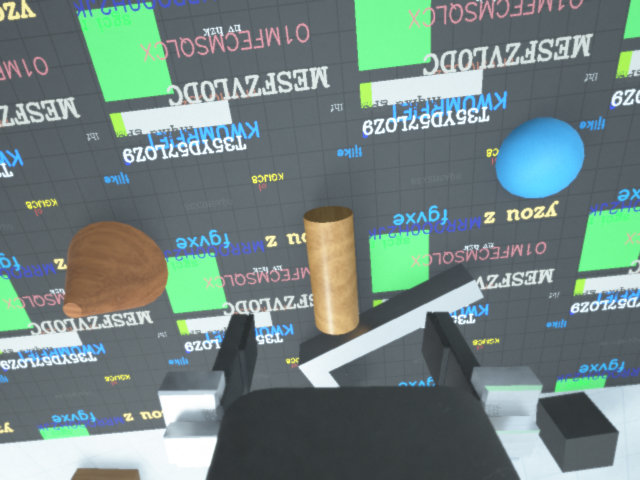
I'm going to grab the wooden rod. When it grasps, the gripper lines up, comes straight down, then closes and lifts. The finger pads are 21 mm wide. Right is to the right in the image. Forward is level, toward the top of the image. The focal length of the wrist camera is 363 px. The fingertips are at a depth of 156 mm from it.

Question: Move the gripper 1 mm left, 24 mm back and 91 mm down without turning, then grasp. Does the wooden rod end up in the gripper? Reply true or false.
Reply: true

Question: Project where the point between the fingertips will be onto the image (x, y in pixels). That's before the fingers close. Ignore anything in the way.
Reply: [329, 277]
